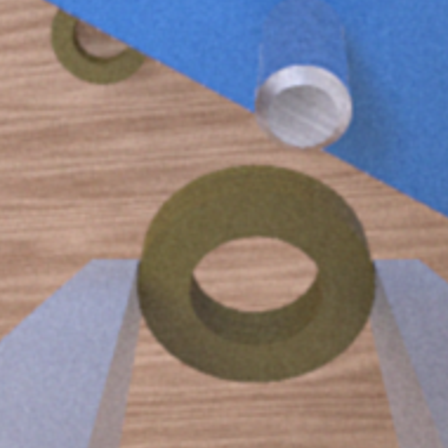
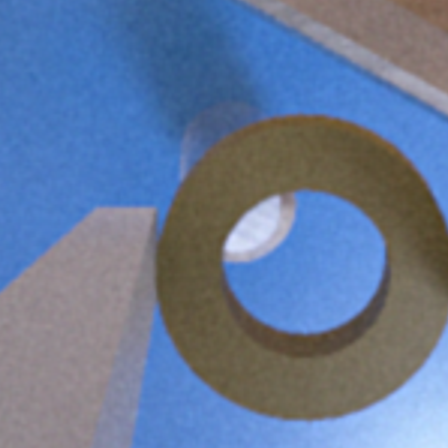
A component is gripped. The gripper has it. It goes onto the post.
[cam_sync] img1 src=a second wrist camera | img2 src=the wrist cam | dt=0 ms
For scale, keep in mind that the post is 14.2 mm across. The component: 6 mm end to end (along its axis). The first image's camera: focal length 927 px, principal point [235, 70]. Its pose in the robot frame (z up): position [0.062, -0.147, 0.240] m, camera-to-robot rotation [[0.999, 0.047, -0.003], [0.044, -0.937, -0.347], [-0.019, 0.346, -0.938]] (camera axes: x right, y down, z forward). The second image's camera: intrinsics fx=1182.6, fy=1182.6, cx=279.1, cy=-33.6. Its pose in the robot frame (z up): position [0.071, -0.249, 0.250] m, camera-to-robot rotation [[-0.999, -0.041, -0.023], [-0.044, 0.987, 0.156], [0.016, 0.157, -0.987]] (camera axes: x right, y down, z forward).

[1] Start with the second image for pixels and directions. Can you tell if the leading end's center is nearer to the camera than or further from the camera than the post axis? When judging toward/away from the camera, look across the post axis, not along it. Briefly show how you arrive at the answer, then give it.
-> The second image: leading end at [304, 254], post at [237, 209]
The first image: leading end at [255, 260], post at [302, 116]
Let g be the gap along the axis, d the offset away from the second image's camera, and s the offset to the right in the second image
s ≈ 6.0 mm
In the second image it looks 4.8 mm out along the axis: 0.27 g + 0.96 d - 0.07 s = 4.8
In the first image it looks 17.1 mm out along the axis: 0.47 g - 0.88 d + 0.13 s = 17.1
Solving: g = 29.4 mm, d = -2.8 mm
Answer: nearer

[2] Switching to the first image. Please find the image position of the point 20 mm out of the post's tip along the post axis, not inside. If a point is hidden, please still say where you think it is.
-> [302, 190]

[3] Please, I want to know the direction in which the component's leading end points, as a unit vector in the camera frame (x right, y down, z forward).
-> [0.00, -0.43, 0.90]

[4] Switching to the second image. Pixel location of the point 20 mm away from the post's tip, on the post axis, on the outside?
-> [242, 264]

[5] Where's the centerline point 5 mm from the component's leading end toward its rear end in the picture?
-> [305, 271]

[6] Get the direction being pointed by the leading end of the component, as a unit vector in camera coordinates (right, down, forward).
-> [0.00, -0.07, 1.00]

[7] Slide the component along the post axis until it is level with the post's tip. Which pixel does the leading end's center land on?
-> [283, 175]

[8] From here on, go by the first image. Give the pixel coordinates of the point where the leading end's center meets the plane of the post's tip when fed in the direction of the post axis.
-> [264, 138]

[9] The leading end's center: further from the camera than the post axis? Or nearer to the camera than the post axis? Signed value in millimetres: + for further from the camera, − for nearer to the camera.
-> 4.0

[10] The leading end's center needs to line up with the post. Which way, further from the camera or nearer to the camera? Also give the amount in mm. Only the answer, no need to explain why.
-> 4.0 mm nearer

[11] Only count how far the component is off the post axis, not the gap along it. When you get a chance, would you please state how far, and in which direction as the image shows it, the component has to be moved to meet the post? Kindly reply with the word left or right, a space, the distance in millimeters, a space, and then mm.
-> right 5.4 mm

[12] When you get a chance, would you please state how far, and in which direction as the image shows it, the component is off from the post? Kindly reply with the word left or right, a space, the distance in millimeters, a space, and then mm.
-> left 5.4 mm
